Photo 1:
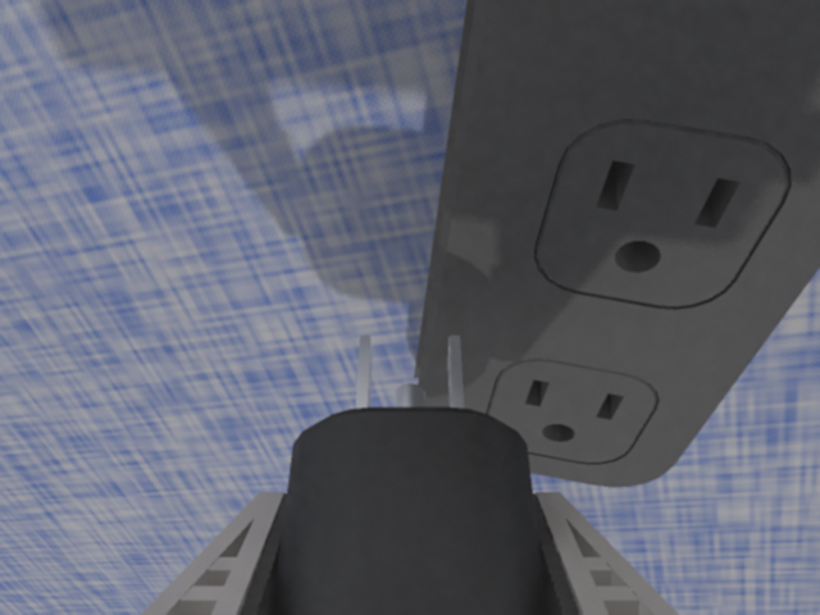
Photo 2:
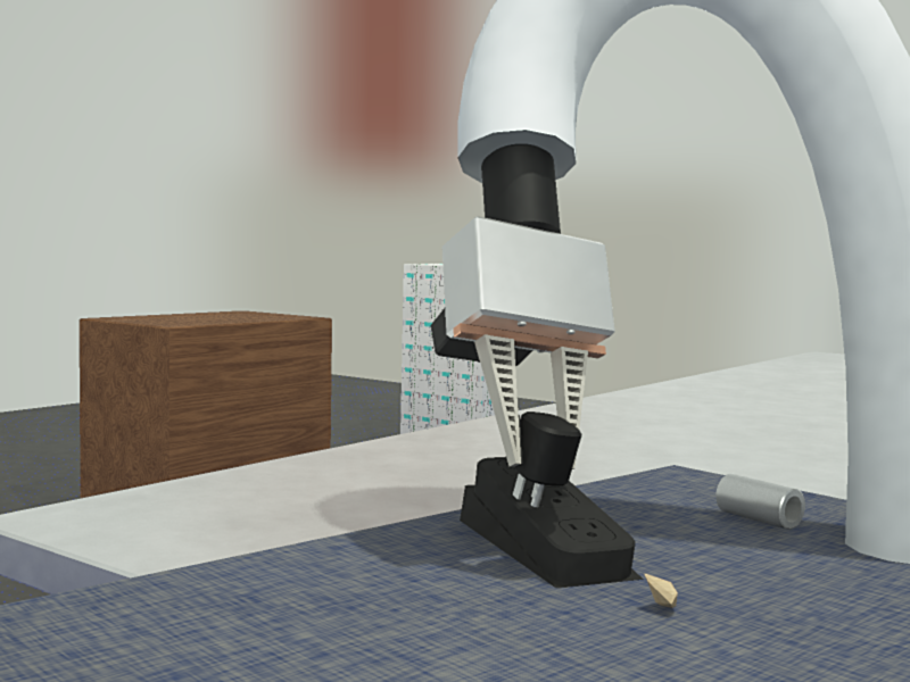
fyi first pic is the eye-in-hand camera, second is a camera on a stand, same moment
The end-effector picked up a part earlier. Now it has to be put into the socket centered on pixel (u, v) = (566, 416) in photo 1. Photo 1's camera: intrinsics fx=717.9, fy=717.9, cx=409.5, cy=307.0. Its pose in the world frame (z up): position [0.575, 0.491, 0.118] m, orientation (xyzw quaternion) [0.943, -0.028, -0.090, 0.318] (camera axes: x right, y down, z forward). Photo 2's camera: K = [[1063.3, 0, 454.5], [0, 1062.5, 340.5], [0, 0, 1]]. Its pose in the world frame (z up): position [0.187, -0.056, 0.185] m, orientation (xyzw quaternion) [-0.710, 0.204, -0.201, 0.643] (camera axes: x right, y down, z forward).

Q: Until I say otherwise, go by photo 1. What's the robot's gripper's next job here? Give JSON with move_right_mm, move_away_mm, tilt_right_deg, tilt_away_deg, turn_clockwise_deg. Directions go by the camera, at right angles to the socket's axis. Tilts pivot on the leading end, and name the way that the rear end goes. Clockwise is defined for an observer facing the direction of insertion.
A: {"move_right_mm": 26.1, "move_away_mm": 22.6, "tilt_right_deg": -10, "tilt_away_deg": -1, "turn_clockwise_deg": 4}
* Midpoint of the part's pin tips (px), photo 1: (409, 368)
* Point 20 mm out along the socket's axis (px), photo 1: (562, 520)
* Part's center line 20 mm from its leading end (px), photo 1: (409, 490)
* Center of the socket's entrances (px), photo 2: (587, 530)
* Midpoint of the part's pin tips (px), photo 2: (529, 502)
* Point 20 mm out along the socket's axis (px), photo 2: (591, 497)
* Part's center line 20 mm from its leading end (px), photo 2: (538, 469)
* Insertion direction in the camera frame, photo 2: [-0.09, 0.96, 0.26]
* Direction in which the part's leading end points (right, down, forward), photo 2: [-0.24, 0.95, 0.19]
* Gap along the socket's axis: 10 mm
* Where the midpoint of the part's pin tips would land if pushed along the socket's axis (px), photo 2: (527, 518)
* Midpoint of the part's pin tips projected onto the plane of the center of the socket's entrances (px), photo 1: (420, 316)
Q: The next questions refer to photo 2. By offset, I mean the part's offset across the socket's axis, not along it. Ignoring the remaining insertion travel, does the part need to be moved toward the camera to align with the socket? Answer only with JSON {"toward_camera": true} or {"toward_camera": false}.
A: {"toward_camera": true}
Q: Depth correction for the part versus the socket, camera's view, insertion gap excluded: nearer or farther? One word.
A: nearer
